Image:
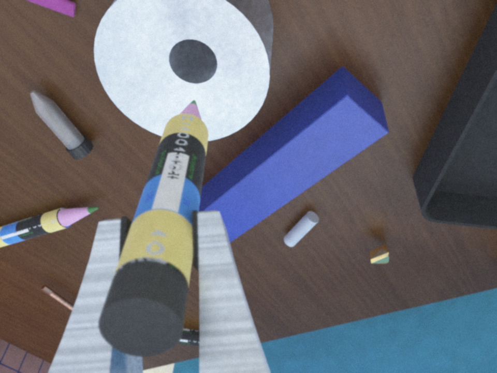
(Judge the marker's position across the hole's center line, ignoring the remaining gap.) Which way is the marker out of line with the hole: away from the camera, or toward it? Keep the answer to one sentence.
It is out of line away from the camera.
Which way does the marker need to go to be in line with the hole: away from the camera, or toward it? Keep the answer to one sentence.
It needs to go toward the camera.
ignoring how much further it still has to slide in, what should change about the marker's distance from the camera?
make it closer
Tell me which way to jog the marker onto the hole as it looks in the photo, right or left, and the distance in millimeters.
Left, 6 millimeters
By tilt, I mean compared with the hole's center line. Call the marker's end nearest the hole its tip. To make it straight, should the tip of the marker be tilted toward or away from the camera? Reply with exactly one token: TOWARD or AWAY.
TOWARD
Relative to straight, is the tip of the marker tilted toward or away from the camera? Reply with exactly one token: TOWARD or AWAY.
AWAY
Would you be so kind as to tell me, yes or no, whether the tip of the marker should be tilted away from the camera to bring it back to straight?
No
